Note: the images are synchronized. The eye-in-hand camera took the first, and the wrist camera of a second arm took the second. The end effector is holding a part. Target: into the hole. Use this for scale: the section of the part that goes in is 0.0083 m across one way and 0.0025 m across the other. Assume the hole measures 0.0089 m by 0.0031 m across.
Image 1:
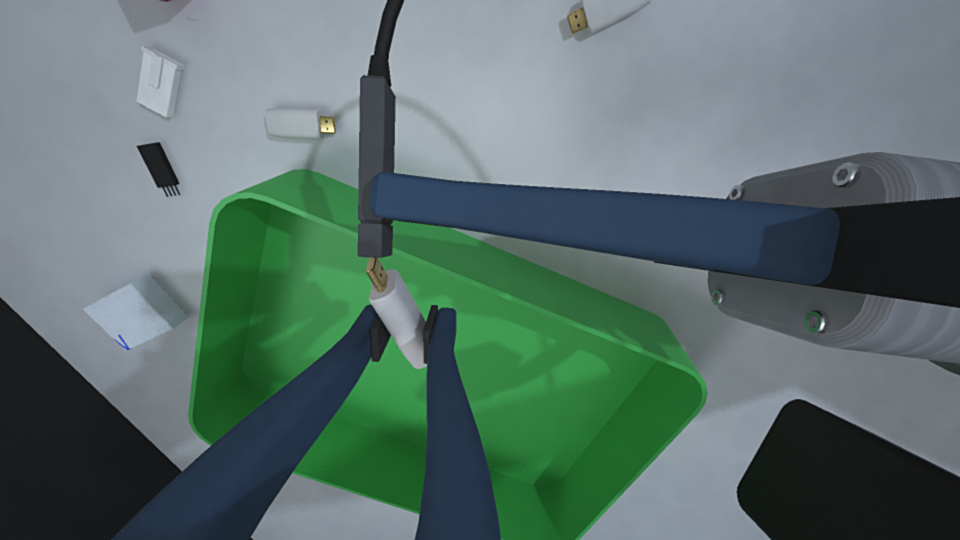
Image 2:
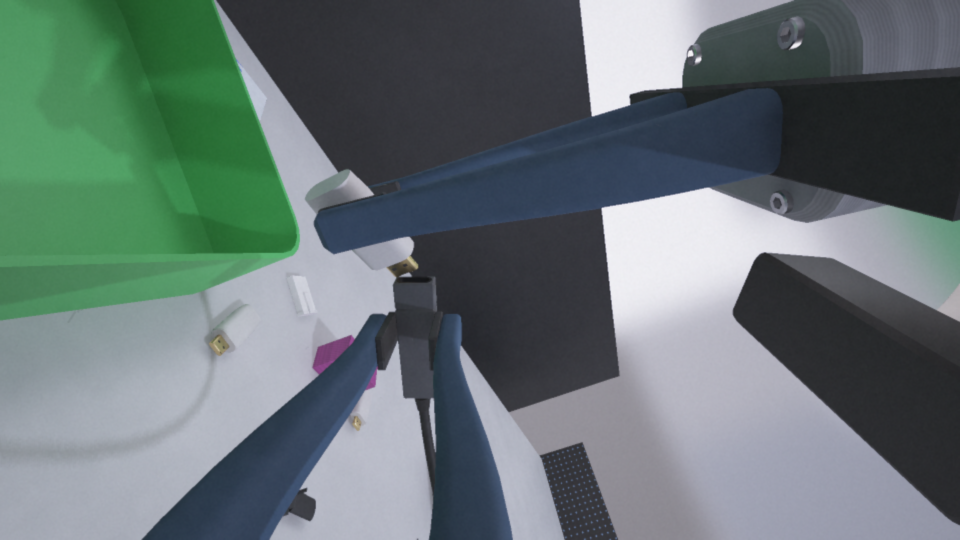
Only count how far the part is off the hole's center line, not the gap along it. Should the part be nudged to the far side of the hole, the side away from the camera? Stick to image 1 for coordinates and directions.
No
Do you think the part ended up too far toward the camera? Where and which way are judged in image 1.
No
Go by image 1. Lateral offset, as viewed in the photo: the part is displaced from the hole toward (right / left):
Left
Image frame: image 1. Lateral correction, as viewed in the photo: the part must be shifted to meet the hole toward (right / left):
Right
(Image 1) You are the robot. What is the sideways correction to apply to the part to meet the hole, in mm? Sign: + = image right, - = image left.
+1.2 mm
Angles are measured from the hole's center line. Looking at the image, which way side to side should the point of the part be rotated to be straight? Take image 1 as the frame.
Right
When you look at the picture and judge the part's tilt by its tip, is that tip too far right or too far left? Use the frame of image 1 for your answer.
The tip is too far left.
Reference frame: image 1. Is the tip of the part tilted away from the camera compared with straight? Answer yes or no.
no
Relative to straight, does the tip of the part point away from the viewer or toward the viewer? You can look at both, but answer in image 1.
toward
